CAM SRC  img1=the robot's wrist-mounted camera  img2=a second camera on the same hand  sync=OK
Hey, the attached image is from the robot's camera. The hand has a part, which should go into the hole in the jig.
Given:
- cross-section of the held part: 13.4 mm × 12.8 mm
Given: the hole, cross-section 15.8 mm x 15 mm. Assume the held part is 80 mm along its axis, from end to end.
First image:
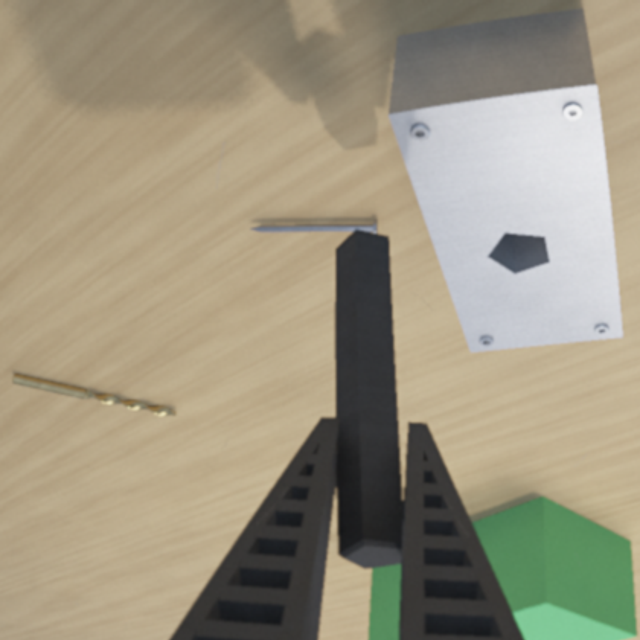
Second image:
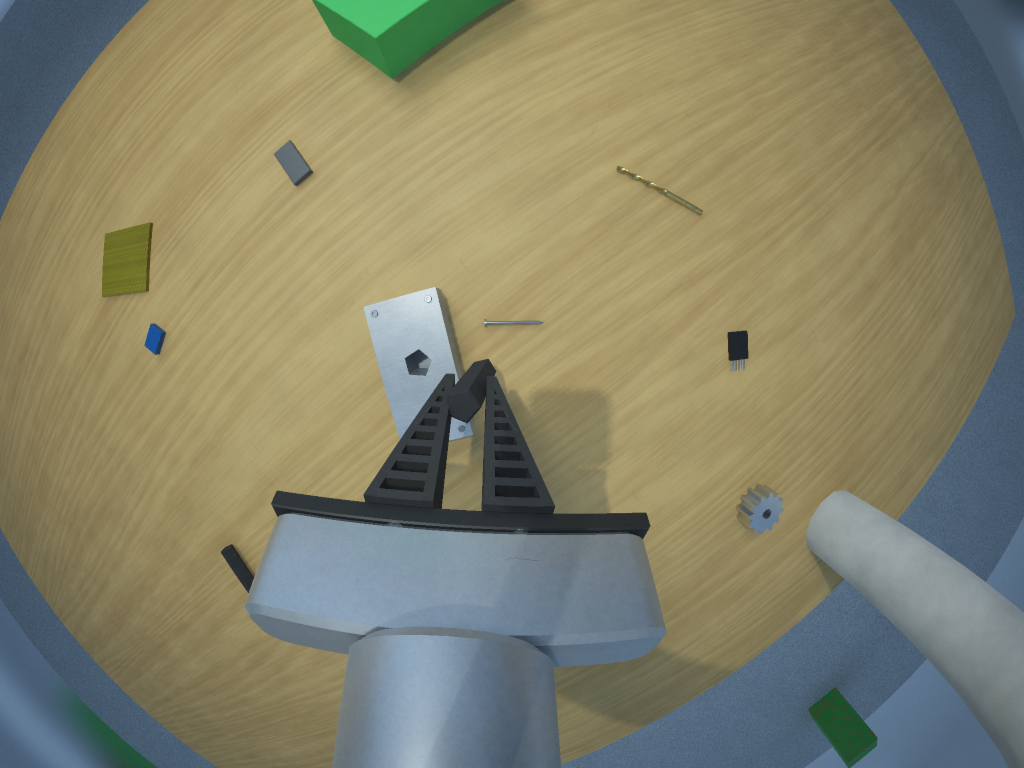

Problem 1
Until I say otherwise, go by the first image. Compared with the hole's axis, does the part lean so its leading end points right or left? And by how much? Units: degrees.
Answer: Left, 6 degrees
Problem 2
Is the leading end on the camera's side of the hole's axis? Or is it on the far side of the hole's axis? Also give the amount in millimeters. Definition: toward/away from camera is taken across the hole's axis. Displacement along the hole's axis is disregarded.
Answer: Camera's side, 3.1 mm
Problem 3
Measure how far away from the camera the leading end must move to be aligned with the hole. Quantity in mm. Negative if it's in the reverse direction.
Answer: 3.1
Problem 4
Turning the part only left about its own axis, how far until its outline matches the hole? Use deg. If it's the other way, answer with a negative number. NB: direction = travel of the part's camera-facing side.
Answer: 17
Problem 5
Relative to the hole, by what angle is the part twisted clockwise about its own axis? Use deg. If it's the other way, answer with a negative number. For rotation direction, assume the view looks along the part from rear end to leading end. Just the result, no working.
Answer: 17
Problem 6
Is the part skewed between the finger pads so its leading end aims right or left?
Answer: Left
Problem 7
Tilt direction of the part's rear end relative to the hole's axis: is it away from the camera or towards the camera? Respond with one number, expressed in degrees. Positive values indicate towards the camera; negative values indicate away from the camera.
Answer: 1
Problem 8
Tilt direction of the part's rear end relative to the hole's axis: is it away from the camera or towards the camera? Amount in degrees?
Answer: Towards, 1 degree
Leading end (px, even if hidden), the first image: (364, 245)
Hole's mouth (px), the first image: (520, 252)
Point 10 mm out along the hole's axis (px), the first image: (521, 284)
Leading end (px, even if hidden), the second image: (483, 369)
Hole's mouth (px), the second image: (418, 363)
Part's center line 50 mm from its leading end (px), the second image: (472, 389)
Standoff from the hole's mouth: 2.3 mm
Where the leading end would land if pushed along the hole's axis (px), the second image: (484, 369)
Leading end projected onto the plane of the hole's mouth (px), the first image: (365, 238)
